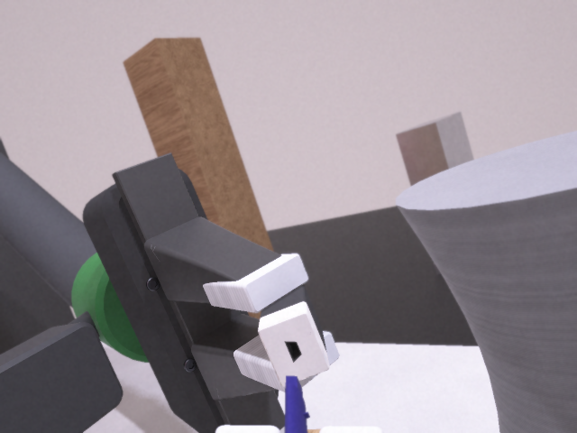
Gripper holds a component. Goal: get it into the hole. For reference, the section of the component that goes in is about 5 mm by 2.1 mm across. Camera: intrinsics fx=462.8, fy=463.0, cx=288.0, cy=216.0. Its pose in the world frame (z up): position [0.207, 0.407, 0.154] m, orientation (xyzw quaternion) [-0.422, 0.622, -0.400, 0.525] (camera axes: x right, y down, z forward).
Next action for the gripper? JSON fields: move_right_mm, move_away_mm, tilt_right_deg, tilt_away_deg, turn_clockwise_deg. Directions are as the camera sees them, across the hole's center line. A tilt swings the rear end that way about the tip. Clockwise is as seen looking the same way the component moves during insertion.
{"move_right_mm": 0.1, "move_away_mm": 0.0, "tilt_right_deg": 0, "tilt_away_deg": 0, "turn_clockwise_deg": 0}
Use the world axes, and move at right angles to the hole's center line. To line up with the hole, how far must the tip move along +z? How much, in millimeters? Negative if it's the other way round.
0.0
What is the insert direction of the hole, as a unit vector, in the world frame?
[0.99, -0.10, 0.01]
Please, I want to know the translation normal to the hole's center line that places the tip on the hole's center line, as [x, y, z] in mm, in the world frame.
[0.0, 0.0, 0.0]
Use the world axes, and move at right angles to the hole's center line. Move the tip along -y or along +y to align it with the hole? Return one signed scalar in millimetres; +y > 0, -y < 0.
0.0
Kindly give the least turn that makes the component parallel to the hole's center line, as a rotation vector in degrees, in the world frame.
[0, 0, 0]
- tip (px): (294, 383)
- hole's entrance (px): (294, 350)
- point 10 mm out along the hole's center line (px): (294, 370)
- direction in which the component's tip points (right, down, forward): [0.00, -0.15, 0.99]
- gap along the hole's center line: 15.9 mm
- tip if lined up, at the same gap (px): (295, 383)
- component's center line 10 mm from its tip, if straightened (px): (295, 411)
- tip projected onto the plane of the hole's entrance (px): (293, 350)
